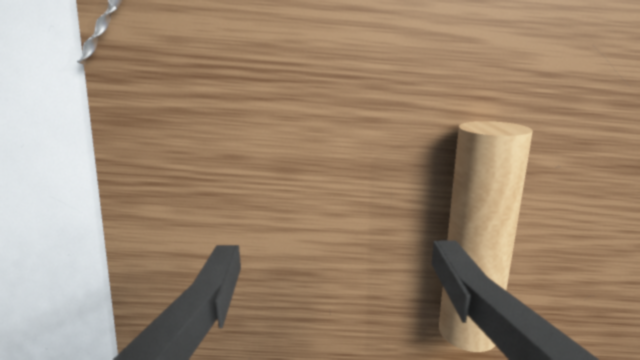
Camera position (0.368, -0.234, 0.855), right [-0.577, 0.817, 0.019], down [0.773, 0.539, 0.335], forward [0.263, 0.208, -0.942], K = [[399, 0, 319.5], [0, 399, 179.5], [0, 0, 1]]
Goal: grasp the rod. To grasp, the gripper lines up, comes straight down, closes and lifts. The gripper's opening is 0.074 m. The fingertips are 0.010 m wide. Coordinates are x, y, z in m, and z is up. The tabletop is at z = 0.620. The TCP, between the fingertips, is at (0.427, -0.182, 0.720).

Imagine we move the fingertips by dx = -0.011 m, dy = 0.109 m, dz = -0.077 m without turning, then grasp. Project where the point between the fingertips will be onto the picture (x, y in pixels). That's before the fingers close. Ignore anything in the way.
(483, 266)

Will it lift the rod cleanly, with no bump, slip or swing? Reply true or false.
true

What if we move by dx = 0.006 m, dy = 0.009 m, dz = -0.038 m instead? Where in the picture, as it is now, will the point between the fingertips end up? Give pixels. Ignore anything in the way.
(339, 232)

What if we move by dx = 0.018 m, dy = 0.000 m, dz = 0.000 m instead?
(309, 287)

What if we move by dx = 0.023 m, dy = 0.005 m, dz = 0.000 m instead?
(312, 303)

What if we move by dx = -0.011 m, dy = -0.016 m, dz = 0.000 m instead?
(318, 212)
